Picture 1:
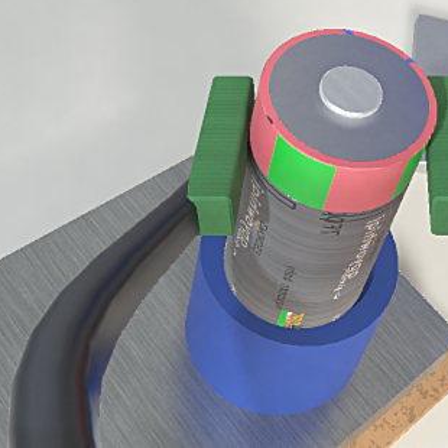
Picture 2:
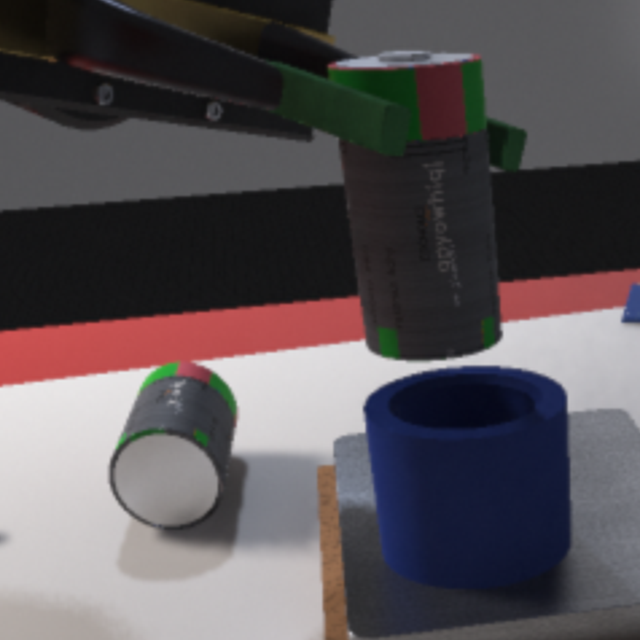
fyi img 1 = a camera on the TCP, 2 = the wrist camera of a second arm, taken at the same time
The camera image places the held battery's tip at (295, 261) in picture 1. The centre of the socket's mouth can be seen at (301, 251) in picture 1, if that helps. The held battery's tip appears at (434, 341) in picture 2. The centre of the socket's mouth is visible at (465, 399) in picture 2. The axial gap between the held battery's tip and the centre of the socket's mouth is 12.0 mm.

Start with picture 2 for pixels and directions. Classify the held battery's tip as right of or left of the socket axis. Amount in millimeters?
6.2 mm left

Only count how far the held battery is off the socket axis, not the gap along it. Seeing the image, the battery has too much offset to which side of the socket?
The left

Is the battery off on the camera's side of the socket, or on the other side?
the other side

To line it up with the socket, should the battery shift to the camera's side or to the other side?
the camera's side

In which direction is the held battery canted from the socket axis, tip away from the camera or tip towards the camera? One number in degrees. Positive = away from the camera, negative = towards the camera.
-1.4
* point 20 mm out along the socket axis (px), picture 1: (317, 206)
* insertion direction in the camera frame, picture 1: [-0.24, 0.67, 0.70]
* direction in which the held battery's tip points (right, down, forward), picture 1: [-0.22, 0.66, 0.72]
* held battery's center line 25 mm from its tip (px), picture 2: (423, 234)
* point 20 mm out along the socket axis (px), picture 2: (459, 317)
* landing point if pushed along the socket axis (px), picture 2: (439, 389)
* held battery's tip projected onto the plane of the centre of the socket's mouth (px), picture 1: (287, 287)
